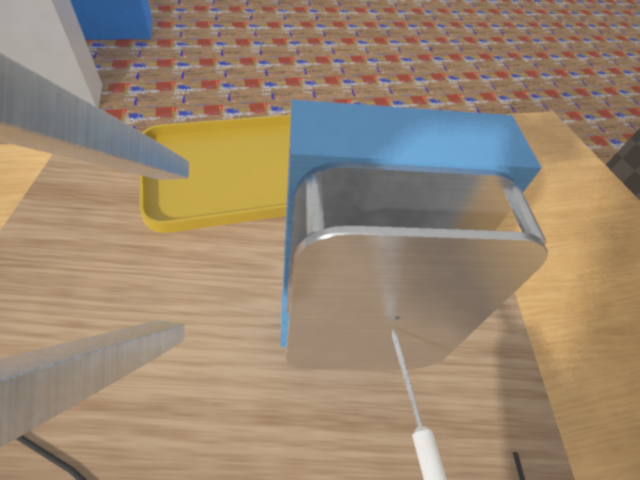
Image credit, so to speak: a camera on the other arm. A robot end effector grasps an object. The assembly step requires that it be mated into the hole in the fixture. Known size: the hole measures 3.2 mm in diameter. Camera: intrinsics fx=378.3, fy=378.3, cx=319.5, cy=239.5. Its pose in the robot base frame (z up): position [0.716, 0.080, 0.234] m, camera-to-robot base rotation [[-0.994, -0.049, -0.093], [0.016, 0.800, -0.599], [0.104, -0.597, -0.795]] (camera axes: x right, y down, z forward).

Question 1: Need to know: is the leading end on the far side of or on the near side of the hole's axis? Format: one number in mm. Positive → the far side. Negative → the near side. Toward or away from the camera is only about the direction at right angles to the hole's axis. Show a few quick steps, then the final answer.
Leading end at [392, 329], hole at [397, 317]
Gap along the axis ≈ 1.6 mm
Pushed straight in, it lands at [392, 326]
Its miss has a component of 7.5 px to the far side
Scale that way ≈ 1.05 px/mm
Offset = 7.5 / 1.05 = 7.1 mm
Final answer: 7.1
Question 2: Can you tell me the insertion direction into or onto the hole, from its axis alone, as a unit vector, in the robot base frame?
[0.02, -1.00, 0.00]
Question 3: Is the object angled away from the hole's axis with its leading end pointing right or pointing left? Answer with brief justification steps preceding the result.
Leading end at [392, 329]
30 mm back along its center line: [414, 407]
If it were straight, that would be at [405, 410]
The difference has a component of 9.5 px right
At about 2.94 px/mm, that's 9.5 / 2.94 = 3.2 mm
Its rear end leans asin(3.2 / 30) = 6° that way, so its leading end points left
Final answer: left
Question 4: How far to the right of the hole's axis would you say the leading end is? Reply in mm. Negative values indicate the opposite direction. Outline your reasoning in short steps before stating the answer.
Leading end at [392, 329], hole at [397, 317]
Gap along the axis ≈ 1.6 mm
Pushed straight in, it lands at [392, 326]
Its miss has a component of 6.6 px left
Scale that way ≈ 2.59 px/mm
Offset = 6.6 / 2.59 = 2.5 mm
Final answer: -2.5
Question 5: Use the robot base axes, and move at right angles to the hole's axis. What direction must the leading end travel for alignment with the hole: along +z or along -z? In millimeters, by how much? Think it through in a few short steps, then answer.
Move right ≈ 2.6 mm, along [-0.95, -0.02, 0.32]
Move to the far side ≈ -7.1 mm, along [-0.32, -0.01, -0.95]
z: 2.6 × 0.32 + -7.1 × -0.95 = 7.6 mm
Final answer: +z, 7.6 mm
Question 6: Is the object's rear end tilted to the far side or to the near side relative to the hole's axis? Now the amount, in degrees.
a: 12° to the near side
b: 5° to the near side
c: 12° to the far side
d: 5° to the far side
b
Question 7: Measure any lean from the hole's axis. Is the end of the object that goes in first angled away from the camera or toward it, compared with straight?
away
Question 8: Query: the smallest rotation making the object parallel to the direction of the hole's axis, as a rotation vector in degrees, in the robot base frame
[-6, 0, -4]
